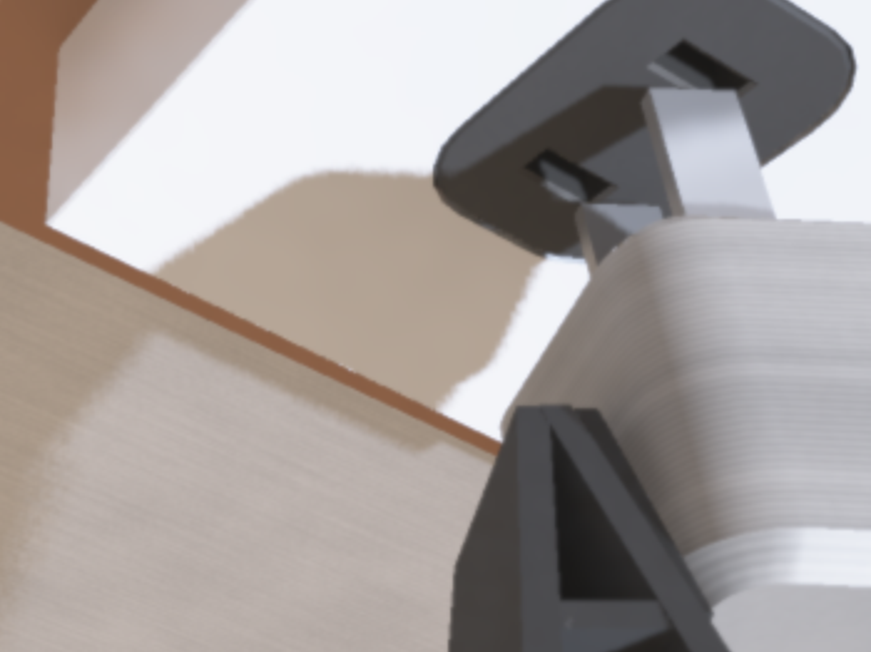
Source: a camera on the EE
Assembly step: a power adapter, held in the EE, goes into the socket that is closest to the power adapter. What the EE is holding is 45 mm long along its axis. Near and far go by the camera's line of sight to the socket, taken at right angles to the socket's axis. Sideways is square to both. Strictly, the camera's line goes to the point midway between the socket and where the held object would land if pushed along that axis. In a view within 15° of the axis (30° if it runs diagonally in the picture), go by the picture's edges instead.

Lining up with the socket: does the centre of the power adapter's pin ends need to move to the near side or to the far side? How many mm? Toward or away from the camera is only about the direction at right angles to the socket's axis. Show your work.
Leading end at (649, 153), socket at (632, 129)
Gap along the axis ≈ 1.7 mm
Pushed straight in, it lands at (645, 138)
Its miss has a component of 11.9 px to the far side
Scale that way ≈ 9.06 px/mm
Offset = 11.9 / 9.06 = 1.3 mm
Final answer: Near side, 1.3 mm

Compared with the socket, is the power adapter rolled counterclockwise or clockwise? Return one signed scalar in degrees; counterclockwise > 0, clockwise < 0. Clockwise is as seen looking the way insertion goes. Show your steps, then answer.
Across its leading end, its midline runs from (609, 151) to (690, 154)
Matched to the socket, that would run from (620, 138) to (677, 167)
So it's rolled about 27° counterclockwise
Final answer: 27

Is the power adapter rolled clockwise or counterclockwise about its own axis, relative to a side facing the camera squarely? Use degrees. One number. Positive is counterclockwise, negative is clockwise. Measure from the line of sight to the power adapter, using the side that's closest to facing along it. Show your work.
Across its leading end, its midline runs from (609, 151) to (690, 154)
Square to the camera, that would run from (606, 166) to (693, 138)
So it's rolled about 32° clockwise
Final answer: -32

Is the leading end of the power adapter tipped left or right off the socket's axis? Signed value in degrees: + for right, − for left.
-1

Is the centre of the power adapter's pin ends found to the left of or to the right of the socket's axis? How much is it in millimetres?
Right, 0.7 mm

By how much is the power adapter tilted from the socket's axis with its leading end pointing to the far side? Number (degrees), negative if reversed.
-5

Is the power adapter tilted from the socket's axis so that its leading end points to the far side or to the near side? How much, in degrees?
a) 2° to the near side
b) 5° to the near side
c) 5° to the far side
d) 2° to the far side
b

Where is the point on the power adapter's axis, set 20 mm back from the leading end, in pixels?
(706, 356)

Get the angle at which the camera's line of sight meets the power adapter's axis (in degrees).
50°

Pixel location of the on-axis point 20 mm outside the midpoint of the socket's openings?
(677, 317)

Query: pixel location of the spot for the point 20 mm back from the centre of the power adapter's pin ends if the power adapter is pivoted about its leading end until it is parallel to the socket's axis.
(696, 343)

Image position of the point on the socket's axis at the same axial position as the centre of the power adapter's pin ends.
(636, 144)

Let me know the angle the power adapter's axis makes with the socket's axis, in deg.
5°
